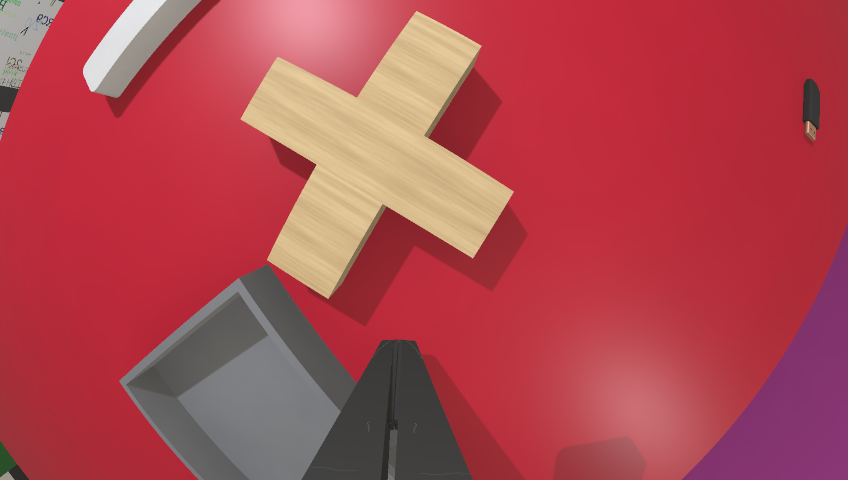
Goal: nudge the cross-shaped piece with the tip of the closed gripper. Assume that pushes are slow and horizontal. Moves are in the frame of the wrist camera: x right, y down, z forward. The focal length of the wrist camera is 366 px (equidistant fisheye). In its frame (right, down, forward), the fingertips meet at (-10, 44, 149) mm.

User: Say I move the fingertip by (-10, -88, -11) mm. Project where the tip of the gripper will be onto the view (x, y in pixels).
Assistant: (371, 128)

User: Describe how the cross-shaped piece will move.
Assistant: It slides along with almost no turn.
